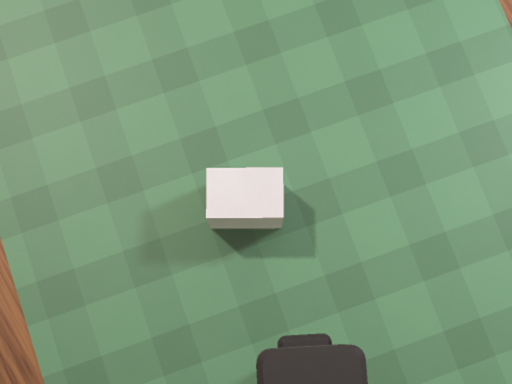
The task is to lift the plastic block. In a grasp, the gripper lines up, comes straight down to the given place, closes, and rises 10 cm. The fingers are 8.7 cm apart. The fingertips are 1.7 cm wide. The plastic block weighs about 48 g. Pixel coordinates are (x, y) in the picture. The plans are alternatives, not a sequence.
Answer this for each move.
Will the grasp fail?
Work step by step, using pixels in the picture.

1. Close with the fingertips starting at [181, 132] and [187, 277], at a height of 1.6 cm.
Way in: clear.
Between the pads: nothing. They close 0.6 cm to the side of it.
Answer: Yes.

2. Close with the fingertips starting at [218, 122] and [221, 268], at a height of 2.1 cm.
Way in: clear.
The fingers overlap it by 2.2 cm from their tips.
Width at the pads: 2.8 cm
Once gripped, the pads press on it head-on.
Weight: about 48 g
Center of mass: [245, 199], 1.7 cm horizontally from the middle of where it's gripped
The pads can hold that.
Answer: No.

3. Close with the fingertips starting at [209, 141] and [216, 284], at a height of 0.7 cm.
Way in: clear.
The fingers overlap it by 3.6 cm from their tips.
Width at the pads: 2.8 cm
Once gripped, the pads press on it head-on.
Weight: about 48 g
Center of mass: [245, 199], 1.9 cm horizontally from the middle of where it's gripped
The pads can hold that.
Answer: No.

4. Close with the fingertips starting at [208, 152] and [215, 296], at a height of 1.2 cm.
Way in: clear.
The fingers overlap it by 3.1 cm from their tips.
Width at the pads: 2.9 cm
Once gripped, the pads press on it about 5° from head-on.
Weight: about 48 g
Center of mass: [245, 199], 1.9 cm horizontally from the middle of where it's gripped
The pads can hold that.
Answer: No.

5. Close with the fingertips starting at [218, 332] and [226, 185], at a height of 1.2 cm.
Way in: a finger hits the plastic block at [210, 171].
Answer: Yes.
